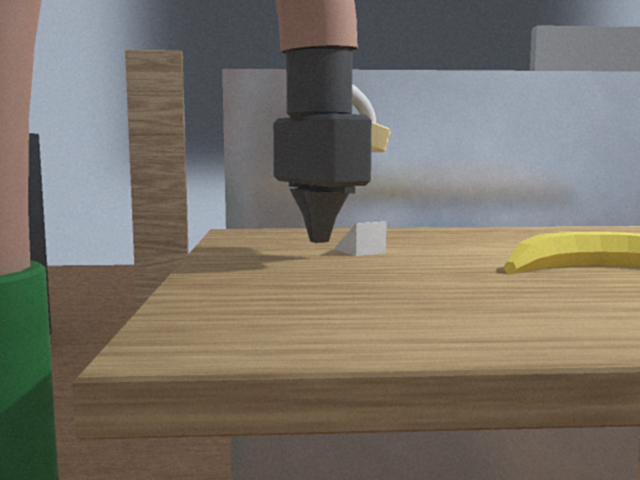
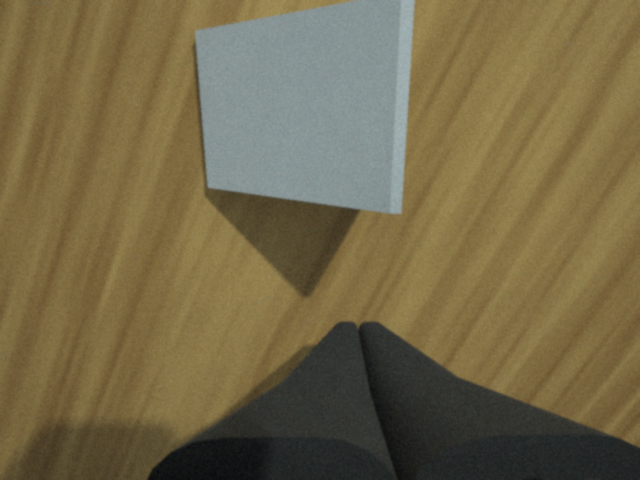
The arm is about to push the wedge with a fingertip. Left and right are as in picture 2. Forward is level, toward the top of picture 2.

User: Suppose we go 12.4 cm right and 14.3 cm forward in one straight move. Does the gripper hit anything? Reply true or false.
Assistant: true
